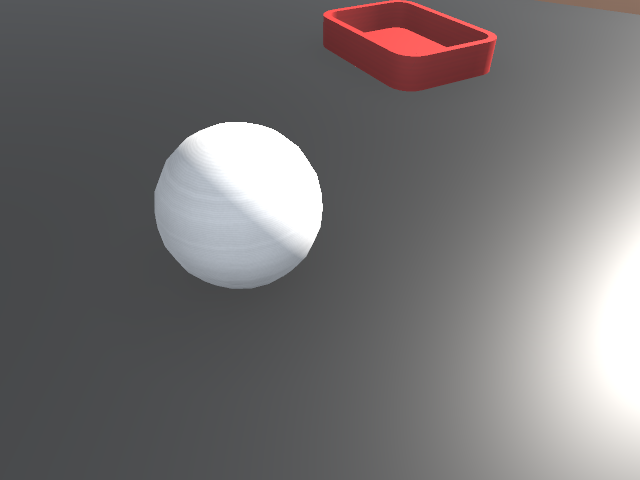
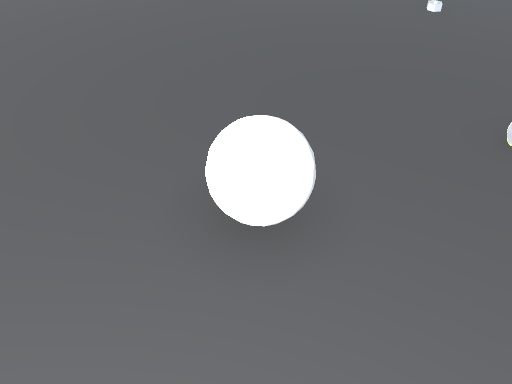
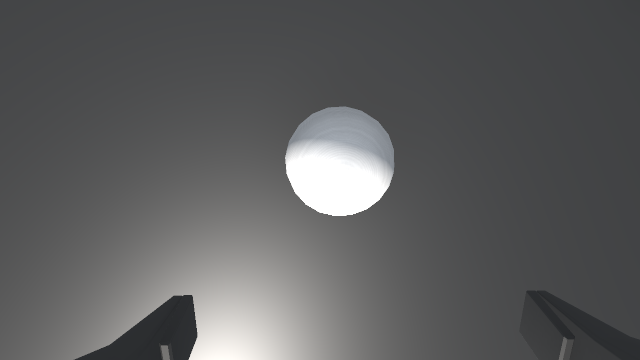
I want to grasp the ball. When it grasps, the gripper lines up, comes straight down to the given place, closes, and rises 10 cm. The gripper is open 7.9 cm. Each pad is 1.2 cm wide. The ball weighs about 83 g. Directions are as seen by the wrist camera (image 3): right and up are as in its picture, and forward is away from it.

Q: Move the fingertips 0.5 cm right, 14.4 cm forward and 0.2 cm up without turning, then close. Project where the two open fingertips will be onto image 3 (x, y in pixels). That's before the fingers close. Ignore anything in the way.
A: (276, 232) and (412, 230)

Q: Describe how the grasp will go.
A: The fingers miss it, and close on air.

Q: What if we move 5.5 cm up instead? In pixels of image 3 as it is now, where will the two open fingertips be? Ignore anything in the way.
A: (195, 89) and (521, 85)

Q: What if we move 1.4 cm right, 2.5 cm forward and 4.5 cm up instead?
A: (266, 140) and (528, 137)

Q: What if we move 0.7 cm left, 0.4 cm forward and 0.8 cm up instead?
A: (171, 279) and (486, 275)
